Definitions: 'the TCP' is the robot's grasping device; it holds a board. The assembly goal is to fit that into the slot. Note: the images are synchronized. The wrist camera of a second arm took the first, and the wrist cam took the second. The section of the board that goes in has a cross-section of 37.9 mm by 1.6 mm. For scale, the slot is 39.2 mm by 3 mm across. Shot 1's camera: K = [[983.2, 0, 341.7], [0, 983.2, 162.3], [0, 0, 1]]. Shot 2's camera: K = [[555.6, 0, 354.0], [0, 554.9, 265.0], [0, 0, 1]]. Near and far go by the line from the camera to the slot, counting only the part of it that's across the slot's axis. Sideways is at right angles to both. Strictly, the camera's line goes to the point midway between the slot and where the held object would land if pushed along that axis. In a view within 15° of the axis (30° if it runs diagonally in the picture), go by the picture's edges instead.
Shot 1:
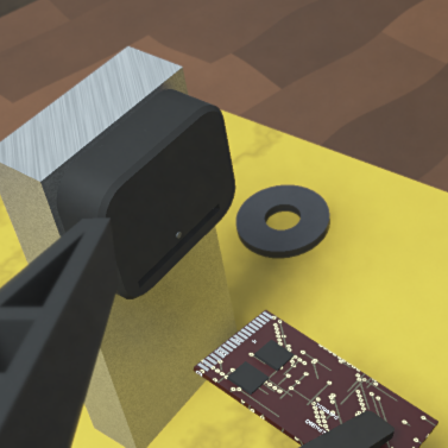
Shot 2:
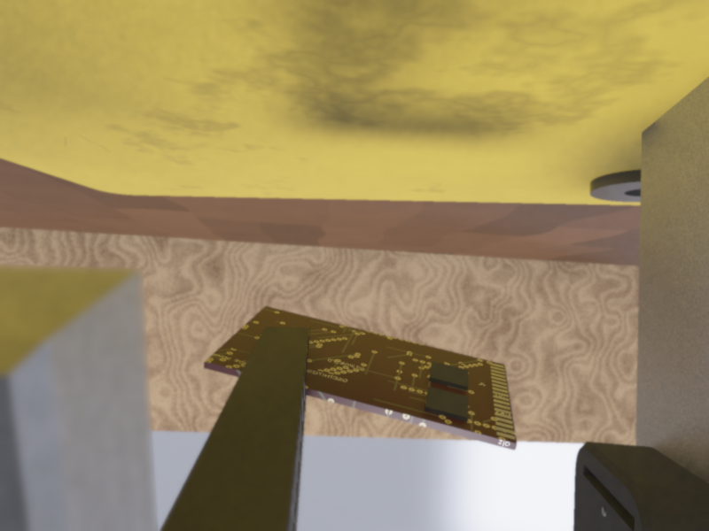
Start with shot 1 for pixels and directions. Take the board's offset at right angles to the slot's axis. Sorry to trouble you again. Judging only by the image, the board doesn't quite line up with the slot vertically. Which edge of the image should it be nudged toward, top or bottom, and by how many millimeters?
Top, 19.1 mm
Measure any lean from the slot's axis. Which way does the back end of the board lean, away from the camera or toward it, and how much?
Away from the camera, 8 degrees.
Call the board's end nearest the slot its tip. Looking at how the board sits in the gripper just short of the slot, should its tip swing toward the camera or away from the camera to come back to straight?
Its tip should swing 8° away from the camera.
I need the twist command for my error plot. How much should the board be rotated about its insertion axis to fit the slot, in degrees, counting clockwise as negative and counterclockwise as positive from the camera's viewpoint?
19°
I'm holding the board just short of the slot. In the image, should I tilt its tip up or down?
Down
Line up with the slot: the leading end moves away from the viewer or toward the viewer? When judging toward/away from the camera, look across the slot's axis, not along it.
Toward
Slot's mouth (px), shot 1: (180, 244)
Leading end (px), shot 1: (230, 338)
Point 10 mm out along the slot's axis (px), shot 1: (205, 255)
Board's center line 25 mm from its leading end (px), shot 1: (295, 381)
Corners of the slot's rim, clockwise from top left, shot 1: (137, 281), (218, 203), (220, 209), (139, 288)
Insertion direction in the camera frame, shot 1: [-0.83, -0.33, 0.44]
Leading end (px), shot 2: (509, 401)
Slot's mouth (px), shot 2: (605, 493)
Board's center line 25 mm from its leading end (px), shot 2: (403, 374)
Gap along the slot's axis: 24.1 mm
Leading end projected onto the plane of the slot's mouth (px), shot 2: (620, 410)
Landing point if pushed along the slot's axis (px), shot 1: (172, 307)
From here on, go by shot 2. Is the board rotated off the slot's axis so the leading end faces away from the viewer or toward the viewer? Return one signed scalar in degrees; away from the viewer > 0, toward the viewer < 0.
+3
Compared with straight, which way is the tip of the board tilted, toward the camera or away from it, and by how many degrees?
Away from the camera, 3°
